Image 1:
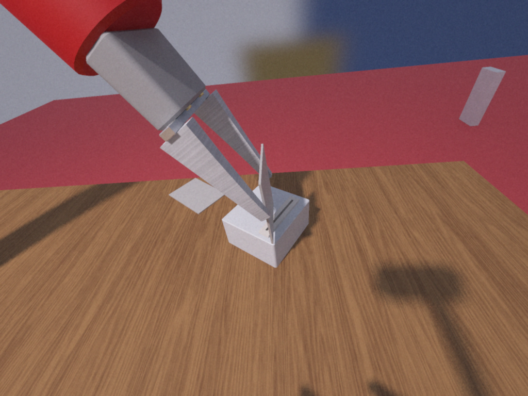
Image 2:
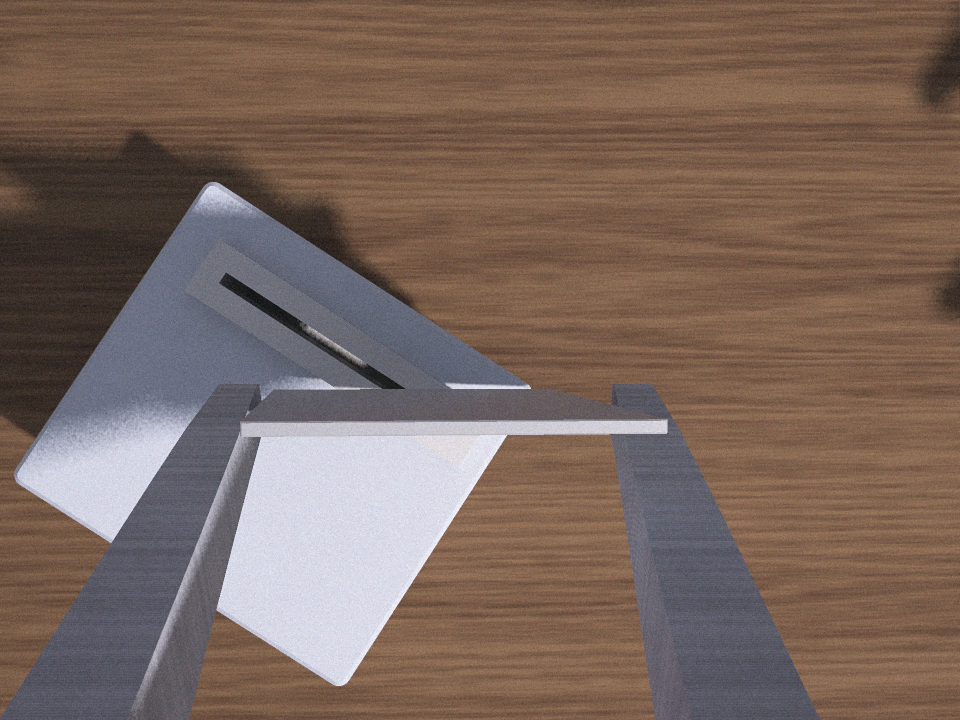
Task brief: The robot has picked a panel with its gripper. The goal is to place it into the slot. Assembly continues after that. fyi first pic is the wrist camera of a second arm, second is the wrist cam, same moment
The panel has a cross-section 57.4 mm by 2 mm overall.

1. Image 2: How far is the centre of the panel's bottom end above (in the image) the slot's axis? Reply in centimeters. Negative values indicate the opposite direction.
-0.9
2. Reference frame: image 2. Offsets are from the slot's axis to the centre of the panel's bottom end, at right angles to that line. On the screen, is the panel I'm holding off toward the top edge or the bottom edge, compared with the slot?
bottom
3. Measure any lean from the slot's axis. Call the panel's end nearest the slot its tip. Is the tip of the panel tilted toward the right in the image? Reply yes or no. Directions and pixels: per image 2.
no
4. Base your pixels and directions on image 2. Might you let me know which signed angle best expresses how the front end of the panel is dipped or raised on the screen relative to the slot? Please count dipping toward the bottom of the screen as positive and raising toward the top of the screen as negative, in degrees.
-2.5°
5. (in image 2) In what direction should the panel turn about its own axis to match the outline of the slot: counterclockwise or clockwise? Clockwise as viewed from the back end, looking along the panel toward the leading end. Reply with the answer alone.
Clockwise
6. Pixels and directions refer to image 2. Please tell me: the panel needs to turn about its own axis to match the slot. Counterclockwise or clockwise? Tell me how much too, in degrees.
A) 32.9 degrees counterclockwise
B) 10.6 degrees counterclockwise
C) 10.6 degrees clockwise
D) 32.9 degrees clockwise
D
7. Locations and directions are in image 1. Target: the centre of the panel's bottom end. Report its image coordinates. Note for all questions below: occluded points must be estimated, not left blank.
(272, 222)
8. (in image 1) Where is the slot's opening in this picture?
(280, 214)
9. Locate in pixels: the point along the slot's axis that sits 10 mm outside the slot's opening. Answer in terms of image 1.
(279, 207)
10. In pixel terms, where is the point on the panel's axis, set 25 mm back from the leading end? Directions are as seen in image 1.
(269, 207)
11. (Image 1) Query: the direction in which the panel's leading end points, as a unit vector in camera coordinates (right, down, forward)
[0.14, 0.70, 0.70]
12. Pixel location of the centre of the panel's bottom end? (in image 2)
(414, 393)
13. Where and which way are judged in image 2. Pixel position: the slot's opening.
(338, 353)
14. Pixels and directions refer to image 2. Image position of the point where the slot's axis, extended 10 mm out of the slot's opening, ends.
(334, 351)
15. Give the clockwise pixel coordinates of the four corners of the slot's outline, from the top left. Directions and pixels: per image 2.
(226, 272), (457, 422), (450, 433), (218, 283)
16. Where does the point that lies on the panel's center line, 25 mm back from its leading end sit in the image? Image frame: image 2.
(423, 401)
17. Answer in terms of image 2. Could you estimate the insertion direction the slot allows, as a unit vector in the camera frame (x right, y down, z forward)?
[-0.05, 0.02, 1.00]
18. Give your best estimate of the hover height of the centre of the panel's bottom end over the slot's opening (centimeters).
0.4
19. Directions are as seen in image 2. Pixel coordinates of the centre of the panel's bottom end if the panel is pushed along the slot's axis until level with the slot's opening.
(414, 393)
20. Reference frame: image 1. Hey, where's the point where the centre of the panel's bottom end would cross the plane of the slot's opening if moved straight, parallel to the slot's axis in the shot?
(272, 224)
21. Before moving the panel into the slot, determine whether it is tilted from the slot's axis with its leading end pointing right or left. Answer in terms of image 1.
Right
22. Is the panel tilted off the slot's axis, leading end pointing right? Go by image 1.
Yes
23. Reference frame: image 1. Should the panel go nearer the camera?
No
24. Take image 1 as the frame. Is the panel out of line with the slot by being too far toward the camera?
Yes
